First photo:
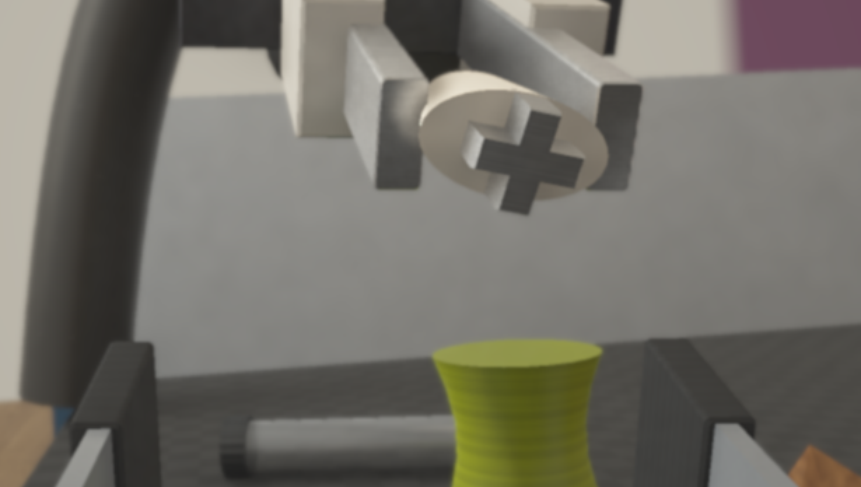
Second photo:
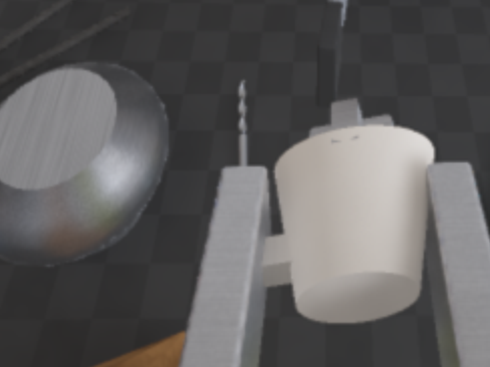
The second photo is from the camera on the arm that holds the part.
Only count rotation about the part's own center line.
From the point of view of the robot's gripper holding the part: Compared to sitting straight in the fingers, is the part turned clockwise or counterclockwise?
Counterclockwise

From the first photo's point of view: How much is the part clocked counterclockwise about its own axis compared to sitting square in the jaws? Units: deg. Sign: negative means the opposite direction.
-11
